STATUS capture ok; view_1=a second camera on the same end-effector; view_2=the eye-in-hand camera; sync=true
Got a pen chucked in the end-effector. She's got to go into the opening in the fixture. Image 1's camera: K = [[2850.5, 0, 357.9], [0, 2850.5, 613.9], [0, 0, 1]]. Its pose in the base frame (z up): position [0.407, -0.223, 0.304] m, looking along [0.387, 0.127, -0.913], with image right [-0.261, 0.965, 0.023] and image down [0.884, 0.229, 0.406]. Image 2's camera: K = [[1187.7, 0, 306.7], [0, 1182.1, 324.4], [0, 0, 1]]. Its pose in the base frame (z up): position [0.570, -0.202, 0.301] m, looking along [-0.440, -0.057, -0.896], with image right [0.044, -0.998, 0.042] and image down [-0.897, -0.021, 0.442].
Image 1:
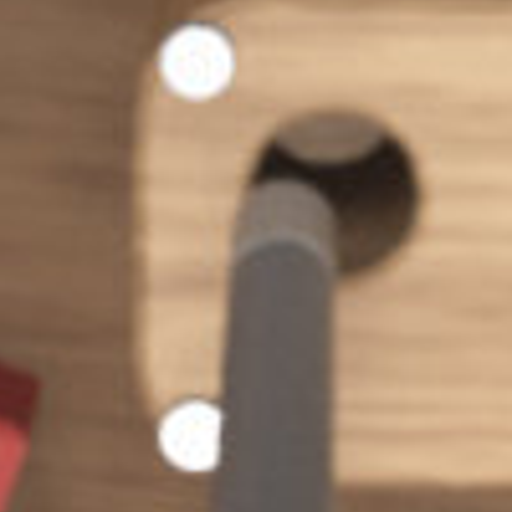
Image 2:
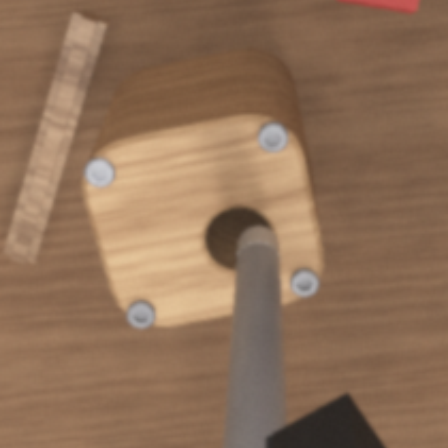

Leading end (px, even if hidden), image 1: (283,225)
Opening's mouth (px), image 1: (334,198)
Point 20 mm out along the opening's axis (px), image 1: (338,266)
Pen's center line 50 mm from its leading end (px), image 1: (272,497)
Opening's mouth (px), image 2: (239,241)
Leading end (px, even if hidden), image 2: (258,245)
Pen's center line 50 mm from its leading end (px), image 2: (257,325)
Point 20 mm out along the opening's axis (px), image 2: (238,278)
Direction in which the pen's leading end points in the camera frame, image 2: [-0.03, -0.34, 0.94]
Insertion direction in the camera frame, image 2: [-0.04, -0.44, 0.90]
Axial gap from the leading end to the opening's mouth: 6.2 mm
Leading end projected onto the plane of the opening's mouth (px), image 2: (258,234)
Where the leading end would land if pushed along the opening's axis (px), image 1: (283,205)

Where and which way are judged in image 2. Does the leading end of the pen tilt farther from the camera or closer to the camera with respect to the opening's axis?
Farther

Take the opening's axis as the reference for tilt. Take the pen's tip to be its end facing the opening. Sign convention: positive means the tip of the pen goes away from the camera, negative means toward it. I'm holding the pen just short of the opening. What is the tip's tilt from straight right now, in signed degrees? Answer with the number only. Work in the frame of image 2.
6

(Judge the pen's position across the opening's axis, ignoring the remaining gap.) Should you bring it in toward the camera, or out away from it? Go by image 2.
Out away from it

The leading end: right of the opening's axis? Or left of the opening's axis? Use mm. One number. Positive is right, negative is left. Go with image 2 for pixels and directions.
4.2
